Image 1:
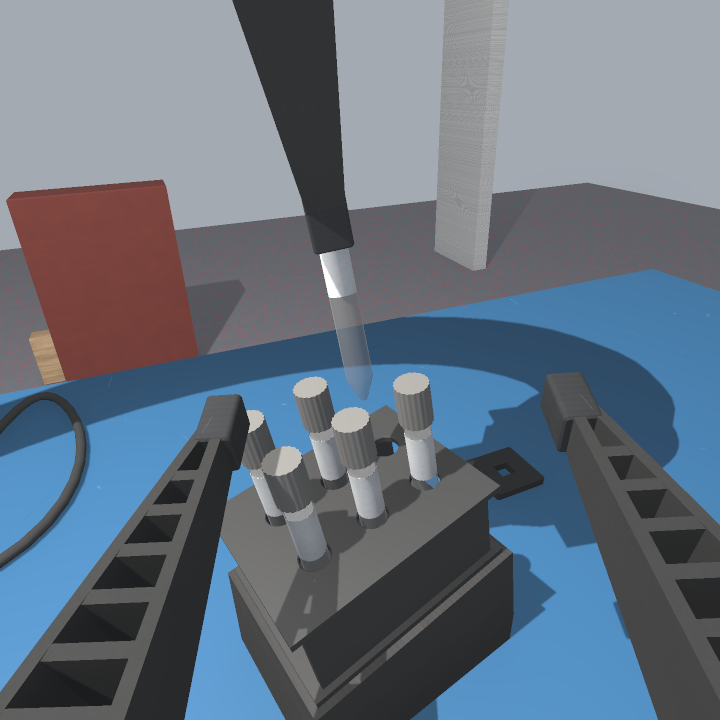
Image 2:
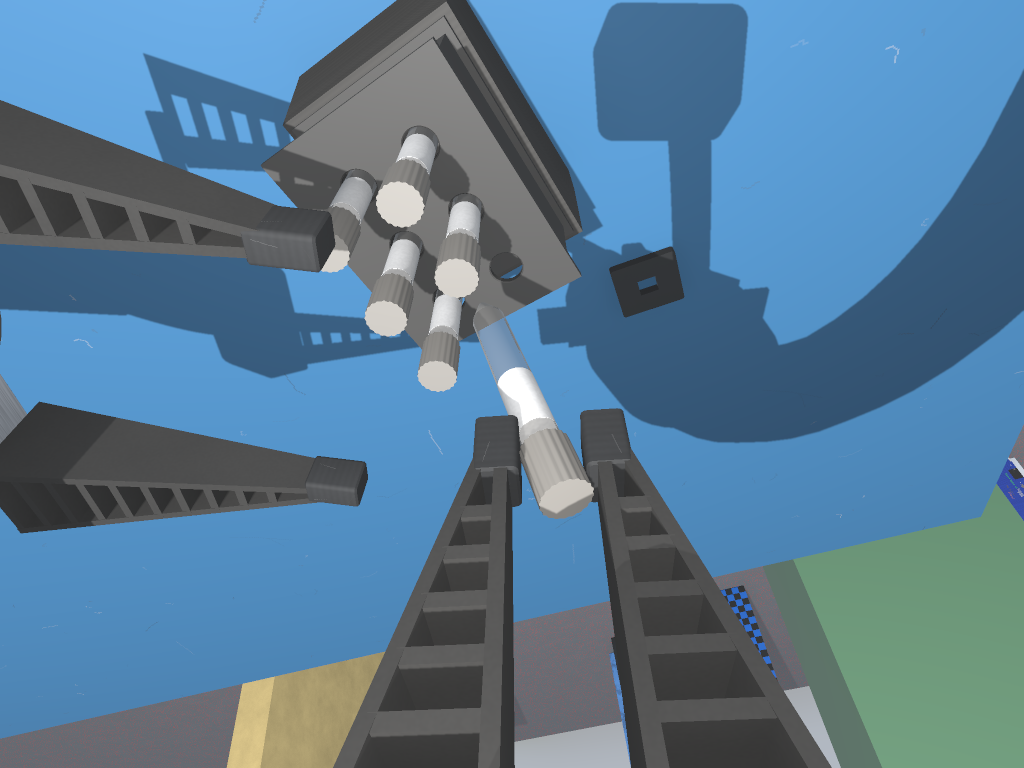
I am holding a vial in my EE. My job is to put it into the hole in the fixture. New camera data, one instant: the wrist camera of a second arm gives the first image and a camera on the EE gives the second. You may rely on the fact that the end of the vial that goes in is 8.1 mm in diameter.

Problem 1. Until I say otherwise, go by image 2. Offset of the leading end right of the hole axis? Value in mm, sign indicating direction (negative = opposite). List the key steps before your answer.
Leading end at (482, 305), hole at (506, 267)
Gap along the axis ≈ 26.0 mm
Pushed straight in, it lands at (485, 257)
Its miss has a component of 21.0 px left
Scale that way ≈ 3.45 px/mm
Offset = 21.0 / 3.45 = 6.1 mm
Answer: -6.1
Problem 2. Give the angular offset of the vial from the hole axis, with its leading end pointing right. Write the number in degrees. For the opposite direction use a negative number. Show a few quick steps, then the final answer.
Leading end at (482, 305)
50 mm back along its center line: (538, 434)
If it were straight, that would be at (472, 442)
The difference has a component of 65.6 px right
At about 5.13 px/mm, that's 65.6 / 5.13 = 12.8 mm
Its back end leans asin(12.8 / 50) = 15° that way, so its leading end points left
Answer: -15
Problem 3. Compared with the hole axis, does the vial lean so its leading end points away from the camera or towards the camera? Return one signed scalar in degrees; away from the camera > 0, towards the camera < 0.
1
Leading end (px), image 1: (364, 398)
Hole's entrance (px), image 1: (384, 446)
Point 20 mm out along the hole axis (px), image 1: (375, 400)
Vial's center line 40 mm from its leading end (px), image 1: (337, 270)
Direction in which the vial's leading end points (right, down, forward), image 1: [0.19, 0.93, 0.31]
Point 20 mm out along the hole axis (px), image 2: (505, 304)
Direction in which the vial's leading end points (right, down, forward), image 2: [-0.26, -0.60, 0.76]
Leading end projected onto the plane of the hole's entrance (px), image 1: (377, 459)
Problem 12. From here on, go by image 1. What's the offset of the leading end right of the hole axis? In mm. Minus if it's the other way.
-3.5
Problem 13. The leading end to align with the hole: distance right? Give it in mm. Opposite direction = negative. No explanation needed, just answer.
3.5
